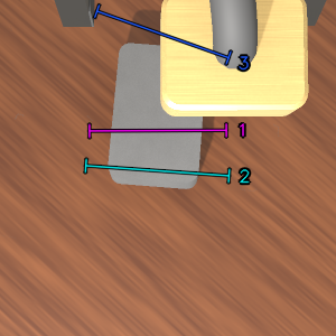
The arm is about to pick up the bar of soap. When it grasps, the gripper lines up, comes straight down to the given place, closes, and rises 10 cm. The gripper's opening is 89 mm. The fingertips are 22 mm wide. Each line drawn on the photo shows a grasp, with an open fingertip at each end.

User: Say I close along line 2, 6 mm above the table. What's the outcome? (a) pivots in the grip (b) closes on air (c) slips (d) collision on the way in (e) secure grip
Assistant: e
